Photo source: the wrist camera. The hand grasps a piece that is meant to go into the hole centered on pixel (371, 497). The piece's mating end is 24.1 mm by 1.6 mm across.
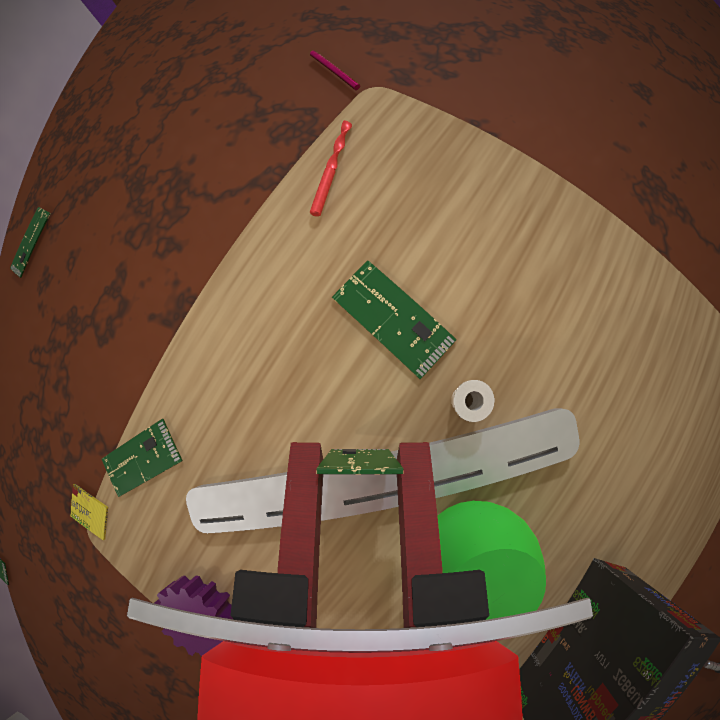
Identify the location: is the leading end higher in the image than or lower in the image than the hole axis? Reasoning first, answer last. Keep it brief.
Leading end at (360,450), hole at (371,497)
Gap along the axis ≈ 1.3 mm
Pushed straight in, it lands at (360,450)
Its miss has a component of 47.3 px toward the top of the picture
Scale that way ≈ 2.25 px/mm
Offset = 47.3 / 2.25 = 21.0 mm
=> Higher
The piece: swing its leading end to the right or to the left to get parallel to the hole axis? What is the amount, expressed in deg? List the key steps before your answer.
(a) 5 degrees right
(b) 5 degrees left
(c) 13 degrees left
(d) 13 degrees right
Leading end at (360,450)
50 mm back along its center line: (360,469)
If it were straight, that would be at (344,477)
The difference has a component of 15.7 px to the right
At about 3.45 px/mm, that's 15.7 / 3.45 = 4.6 mm
Its rear end leans asin(4.6 / 50) = 5° that way, so its leading end points to the left
=> a
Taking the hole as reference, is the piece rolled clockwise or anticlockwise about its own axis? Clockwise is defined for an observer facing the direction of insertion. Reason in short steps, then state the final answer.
Across its leading end, its midline runs from (331,450) to (388,450)
Matched to the hole, that would run from (332,456) to (387,444)
So it's rolled about 13° clockwise
=> Clockwise
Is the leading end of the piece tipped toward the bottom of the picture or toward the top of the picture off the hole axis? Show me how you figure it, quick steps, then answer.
Leading end at (360,450)
50 mm back along its center line: (360,469)
If it were straight, that would be at (344,477)
The difference has a component of 8.3 px toward the top of the picture
At about 3.33 px/mm, that's 8.3 / 3.33 = 2.5 mm
Its rear end leans asin(2.5 / 50) = 3° that way, so its leading end points toward the bottom of the picture
=> Down
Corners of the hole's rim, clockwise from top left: (343,500), (399,489), (400,494), (344,505)
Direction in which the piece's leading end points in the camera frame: [0.00, 0.14, 0.99]
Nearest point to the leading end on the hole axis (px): (371,498)
